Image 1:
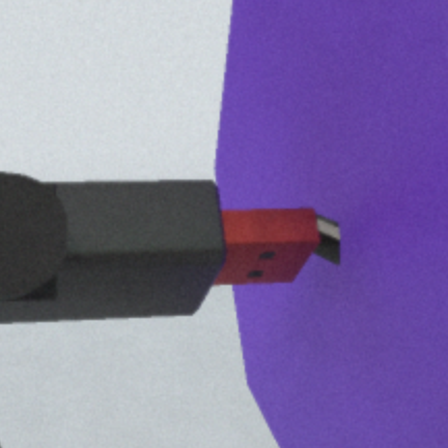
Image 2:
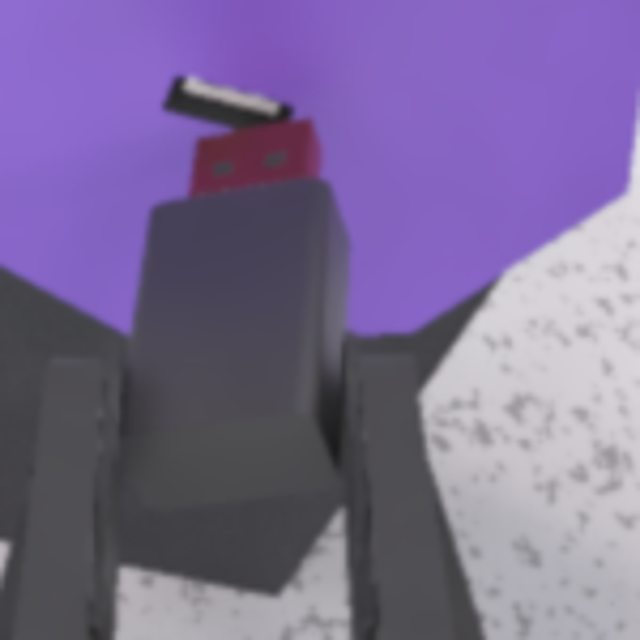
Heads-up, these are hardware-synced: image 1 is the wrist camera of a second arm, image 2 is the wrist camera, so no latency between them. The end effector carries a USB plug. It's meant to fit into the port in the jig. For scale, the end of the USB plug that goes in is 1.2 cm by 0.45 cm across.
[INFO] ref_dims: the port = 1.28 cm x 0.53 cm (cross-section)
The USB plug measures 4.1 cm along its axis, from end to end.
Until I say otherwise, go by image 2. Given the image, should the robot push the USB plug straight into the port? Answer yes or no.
No. Tilt the USB plug's tail end 3 deg right and 4 deg away from the camera, pivoting on its leading end. Turn it 35 deg clockwise, as seen from its tail end. Shift the USB plug 3.2 mm left and 1.3 mm toward the camera. Then push it straight in.
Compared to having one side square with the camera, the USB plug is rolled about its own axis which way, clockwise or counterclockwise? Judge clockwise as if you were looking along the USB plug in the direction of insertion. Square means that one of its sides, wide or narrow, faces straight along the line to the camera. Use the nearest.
Counterclockwise
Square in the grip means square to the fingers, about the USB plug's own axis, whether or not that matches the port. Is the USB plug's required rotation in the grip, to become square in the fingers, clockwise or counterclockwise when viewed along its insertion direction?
Clockwise
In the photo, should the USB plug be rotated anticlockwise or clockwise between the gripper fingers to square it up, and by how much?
It should be rotated 16° clockwise between the fingers.
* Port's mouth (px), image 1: (318, 235)
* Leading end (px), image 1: (304, 245)
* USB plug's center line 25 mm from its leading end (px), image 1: (94, 252)
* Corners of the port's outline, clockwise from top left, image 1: (298, 205), (339, 222), (340, 266), (299, 246)
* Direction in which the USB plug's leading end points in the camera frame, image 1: [0.95, 0.02, 0.30]
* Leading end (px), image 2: (259, 143)
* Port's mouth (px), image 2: (228, 108)
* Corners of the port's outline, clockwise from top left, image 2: (175, 74), (297, 106), (279, 141), (159, 110)
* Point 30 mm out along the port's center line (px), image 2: (216, 342)
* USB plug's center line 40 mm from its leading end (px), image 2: (227, 452)
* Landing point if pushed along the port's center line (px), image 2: (259, 119)
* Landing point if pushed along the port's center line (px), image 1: (330, 243)
